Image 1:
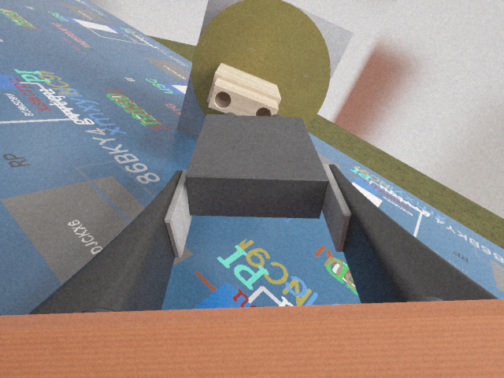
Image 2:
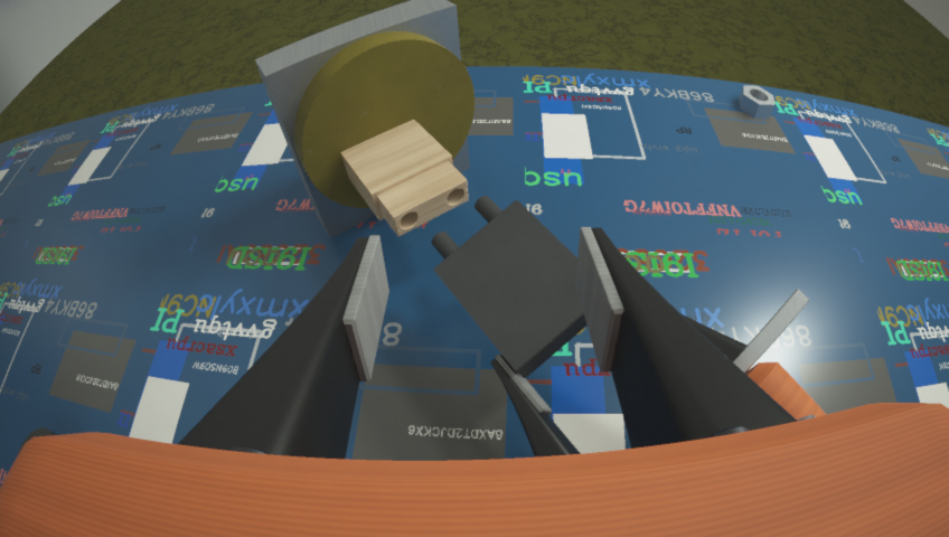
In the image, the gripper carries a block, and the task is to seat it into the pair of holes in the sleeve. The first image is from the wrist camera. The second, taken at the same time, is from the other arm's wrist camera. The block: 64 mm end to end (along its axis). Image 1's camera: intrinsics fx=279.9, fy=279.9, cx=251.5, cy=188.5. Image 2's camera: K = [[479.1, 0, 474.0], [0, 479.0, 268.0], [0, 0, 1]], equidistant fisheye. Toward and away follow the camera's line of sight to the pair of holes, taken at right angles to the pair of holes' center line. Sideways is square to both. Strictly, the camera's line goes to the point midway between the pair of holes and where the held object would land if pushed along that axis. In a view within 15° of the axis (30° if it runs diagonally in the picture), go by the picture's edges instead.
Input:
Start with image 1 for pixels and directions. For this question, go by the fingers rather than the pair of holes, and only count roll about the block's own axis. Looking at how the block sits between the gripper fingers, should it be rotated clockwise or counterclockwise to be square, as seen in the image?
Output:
Counterclockwise
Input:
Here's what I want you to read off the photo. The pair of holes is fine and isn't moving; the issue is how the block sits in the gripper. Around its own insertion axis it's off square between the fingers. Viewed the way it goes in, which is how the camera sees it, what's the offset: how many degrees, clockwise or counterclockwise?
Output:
5 degrees clockwise
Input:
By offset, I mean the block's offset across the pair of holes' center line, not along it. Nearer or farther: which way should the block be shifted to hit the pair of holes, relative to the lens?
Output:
Nearer
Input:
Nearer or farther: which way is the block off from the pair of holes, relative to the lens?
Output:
Farther
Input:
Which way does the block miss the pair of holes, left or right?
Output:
right
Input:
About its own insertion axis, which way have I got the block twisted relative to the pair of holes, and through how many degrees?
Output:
Counterclockwise, through 18 degrees.
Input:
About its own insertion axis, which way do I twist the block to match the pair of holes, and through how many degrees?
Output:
Clockwise, through 18 degrees.
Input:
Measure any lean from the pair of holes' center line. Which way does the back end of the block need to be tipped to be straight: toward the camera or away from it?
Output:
The back end needs to be tipped toward the camera.
